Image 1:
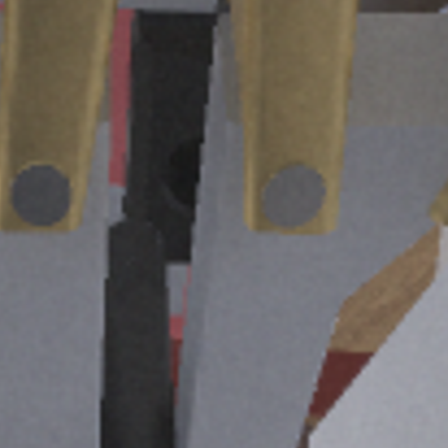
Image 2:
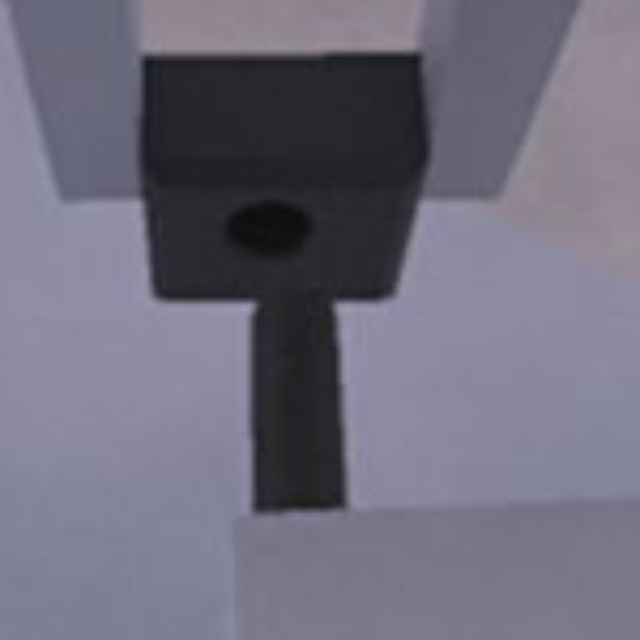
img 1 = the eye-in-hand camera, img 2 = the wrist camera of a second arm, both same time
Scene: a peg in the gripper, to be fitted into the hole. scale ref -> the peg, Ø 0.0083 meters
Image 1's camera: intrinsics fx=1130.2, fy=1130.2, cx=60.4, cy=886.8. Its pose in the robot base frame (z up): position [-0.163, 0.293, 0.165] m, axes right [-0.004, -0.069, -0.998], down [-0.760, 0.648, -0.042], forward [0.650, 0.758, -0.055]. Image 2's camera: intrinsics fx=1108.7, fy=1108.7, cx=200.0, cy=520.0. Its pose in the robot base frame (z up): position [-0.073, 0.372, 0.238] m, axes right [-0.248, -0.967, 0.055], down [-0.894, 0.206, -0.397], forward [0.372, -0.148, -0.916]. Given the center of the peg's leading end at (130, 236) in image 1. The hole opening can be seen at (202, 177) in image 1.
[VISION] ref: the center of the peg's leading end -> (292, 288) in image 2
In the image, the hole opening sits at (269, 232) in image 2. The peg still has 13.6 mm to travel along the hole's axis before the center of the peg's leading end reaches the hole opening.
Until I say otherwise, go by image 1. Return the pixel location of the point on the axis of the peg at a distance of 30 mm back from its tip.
(135, 418)
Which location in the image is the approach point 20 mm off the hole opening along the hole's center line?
(210, 285)
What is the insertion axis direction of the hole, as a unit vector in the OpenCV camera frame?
[0.01, -0.90, 0.44]
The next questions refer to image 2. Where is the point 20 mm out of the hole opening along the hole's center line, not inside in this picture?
(272, 397)
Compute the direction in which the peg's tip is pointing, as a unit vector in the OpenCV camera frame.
[0.00, -0.92, 0.40]
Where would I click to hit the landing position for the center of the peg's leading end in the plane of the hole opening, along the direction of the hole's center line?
(288, 173)
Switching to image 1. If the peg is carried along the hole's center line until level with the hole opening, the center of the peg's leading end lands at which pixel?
(128, 164)
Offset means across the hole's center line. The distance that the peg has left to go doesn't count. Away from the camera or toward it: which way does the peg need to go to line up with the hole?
away
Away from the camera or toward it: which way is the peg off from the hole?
toward
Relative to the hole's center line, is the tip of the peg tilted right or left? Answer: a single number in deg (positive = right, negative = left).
0
